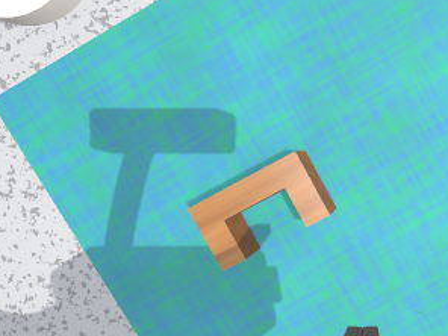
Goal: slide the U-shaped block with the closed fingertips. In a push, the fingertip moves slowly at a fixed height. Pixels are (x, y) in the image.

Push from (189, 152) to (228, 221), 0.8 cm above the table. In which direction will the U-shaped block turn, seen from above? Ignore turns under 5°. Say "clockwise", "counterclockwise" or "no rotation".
counterclockwise
